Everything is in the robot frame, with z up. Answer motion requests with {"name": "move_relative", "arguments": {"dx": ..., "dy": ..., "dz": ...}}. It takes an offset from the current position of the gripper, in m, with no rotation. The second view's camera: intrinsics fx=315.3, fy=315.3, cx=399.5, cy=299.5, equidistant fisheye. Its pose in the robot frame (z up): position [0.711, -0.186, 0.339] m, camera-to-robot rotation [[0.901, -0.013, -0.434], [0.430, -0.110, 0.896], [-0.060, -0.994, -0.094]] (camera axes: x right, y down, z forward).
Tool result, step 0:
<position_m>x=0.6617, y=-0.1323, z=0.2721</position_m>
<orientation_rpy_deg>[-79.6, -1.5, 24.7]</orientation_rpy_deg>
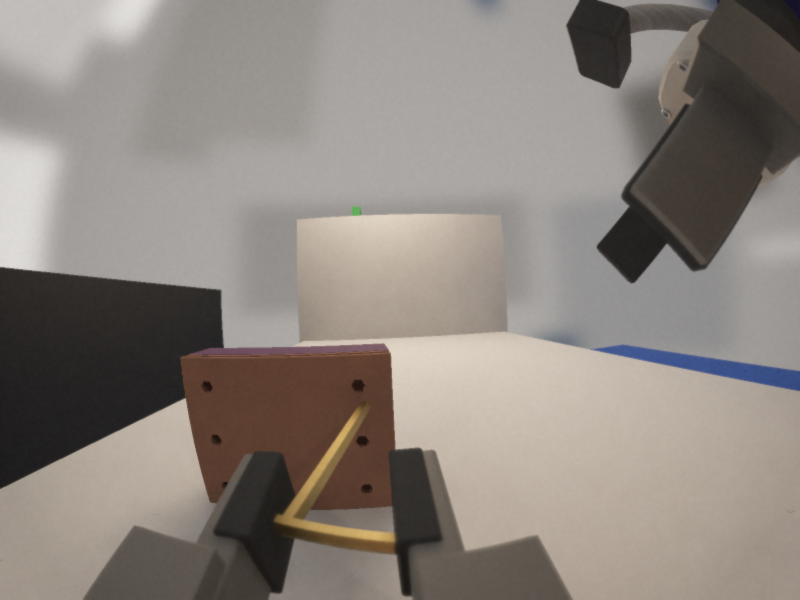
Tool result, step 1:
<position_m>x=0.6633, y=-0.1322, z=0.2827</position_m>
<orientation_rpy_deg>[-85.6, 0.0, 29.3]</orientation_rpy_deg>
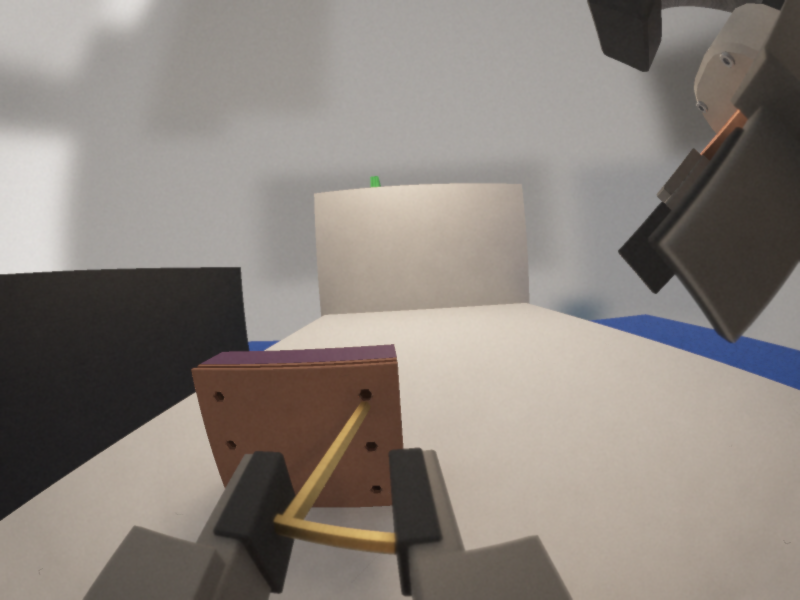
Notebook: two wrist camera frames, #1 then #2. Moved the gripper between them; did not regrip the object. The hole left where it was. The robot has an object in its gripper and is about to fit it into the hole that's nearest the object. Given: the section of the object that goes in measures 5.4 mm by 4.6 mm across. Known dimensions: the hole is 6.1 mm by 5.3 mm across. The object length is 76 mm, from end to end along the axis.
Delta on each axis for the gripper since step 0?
x=0.0016, y=0.0001, z=0.0106
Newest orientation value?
[-85.6, 0.0, 29.3]
